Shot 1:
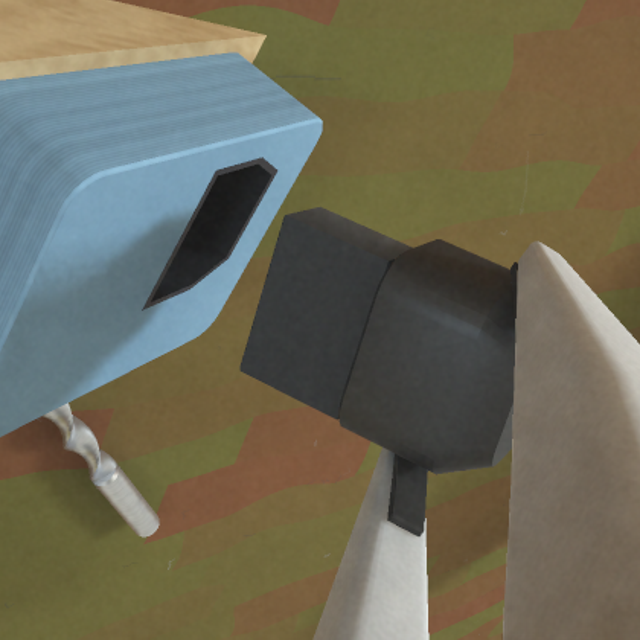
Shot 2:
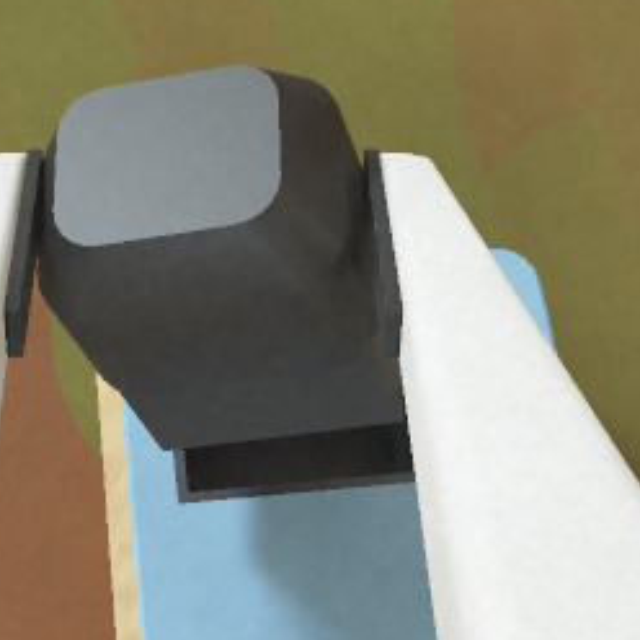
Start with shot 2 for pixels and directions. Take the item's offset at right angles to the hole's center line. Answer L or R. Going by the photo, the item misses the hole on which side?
L

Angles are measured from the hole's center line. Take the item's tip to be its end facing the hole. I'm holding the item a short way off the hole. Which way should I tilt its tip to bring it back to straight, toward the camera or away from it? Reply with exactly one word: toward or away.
toward

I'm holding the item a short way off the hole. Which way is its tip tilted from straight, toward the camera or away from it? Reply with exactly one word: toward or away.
away

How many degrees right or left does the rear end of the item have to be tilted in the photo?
16° right.

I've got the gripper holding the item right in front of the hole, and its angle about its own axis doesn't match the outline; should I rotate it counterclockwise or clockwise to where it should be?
Rotate it 6° counterclockwise.

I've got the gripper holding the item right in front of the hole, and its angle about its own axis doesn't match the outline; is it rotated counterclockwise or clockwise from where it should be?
It's rotated 6° clockwise from where it should be.

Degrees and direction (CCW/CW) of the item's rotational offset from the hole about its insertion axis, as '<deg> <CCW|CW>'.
6 CW

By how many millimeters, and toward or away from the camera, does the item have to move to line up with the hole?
2.2 mm away from the camera.
